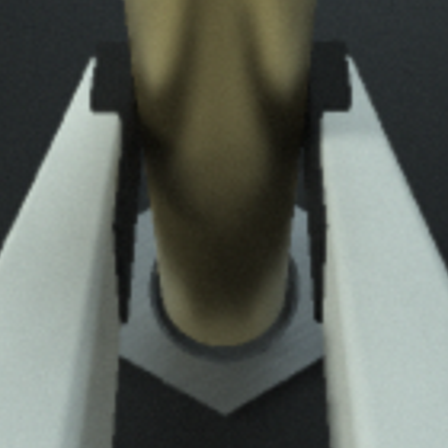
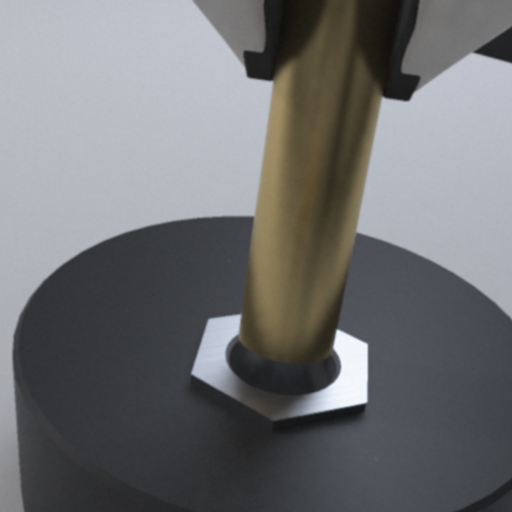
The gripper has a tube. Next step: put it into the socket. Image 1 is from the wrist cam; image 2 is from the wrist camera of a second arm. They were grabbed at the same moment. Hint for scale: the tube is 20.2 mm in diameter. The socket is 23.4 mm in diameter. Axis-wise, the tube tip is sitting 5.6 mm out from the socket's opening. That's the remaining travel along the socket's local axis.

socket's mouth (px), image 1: [224, 287]
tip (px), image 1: [223, 286]
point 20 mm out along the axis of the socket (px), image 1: [223, 259]
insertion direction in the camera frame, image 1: [-0.02, 0.35, 0.94]
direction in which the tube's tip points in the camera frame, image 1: [-0.03, 0.47, 0.88]
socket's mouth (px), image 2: [283, 358]
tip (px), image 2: [286, 339]
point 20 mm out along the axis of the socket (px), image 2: [296, 278]
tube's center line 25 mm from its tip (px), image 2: [304, 227]
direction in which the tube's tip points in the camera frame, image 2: [-0.13, 0.90, 0.42]
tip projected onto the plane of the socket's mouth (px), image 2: [282, 361]
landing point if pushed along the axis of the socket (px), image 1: [224, 293]
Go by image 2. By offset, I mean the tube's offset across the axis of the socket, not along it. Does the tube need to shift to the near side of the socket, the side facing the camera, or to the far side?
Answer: far
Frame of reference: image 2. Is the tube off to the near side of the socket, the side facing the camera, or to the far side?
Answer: near
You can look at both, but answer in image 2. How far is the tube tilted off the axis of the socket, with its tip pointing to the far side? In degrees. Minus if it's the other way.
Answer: -8
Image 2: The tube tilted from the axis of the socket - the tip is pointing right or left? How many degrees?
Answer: 0°
